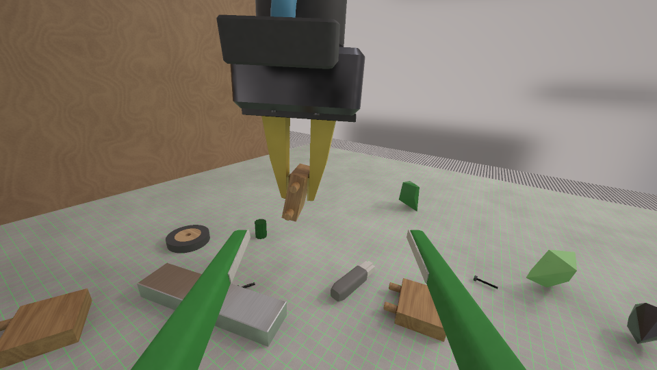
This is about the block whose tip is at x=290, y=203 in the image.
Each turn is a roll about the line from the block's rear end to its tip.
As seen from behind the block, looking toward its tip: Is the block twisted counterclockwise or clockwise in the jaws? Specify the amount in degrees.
counterclockwise, 11°

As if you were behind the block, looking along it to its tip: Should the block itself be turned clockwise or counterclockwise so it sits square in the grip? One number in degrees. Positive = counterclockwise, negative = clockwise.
-11

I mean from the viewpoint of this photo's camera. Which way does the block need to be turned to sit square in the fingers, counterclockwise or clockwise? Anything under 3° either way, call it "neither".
counterclockwise

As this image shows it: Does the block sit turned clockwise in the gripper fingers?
yes
